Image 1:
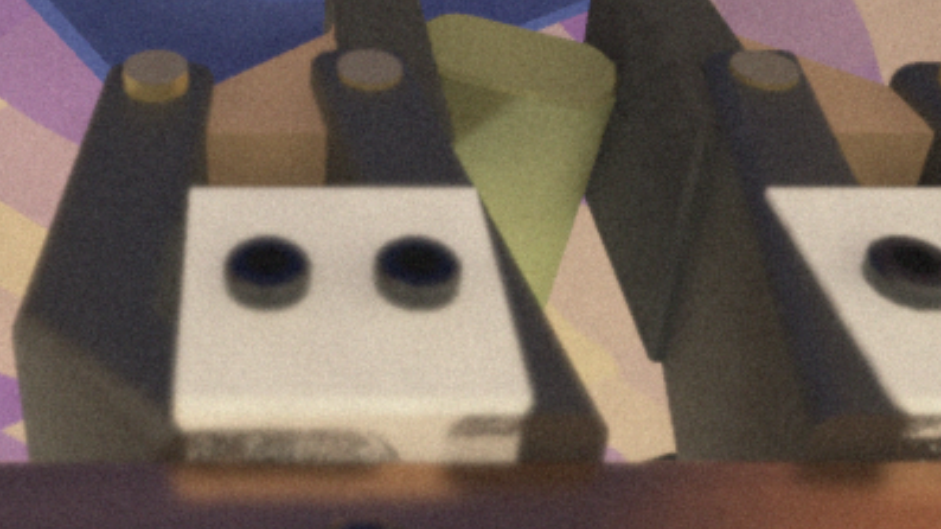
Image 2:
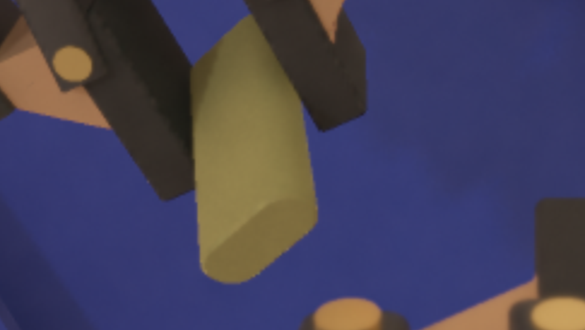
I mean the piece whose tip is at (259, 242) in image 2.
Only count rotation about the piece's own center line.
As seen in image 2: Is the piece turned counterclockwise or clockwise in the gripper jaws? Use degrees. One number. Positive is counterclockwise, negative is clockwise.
20
